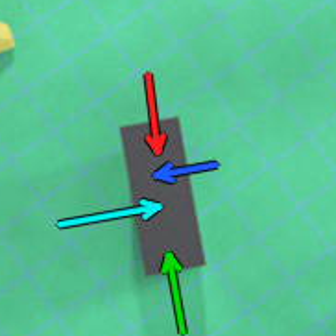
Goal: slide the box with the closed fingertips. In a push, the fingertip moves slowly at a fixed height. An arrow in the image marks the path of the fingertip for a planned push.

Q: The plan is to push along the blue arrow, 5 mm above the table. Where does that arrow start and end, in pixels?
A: From [215, 164] to [156, 175]

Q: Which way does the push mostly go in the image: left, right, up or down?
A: left

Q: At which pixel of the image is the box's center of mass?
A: [163, 202]

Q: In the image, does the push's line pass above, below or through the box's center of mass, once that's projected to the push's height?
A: Above it

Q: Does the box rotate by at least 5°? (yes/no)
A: yes
